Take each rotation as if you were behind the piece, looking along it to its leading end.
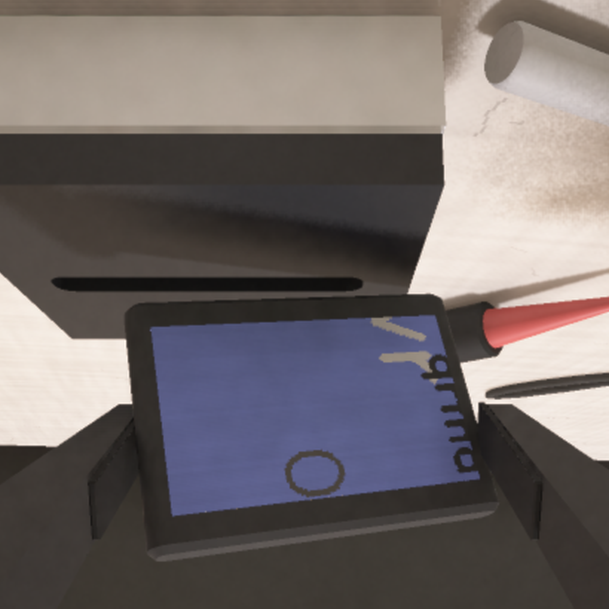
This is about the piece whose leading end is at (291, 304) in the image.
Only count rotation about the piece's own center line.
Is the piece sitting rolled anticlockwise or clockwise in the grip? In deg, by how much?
Clockwise, 16°
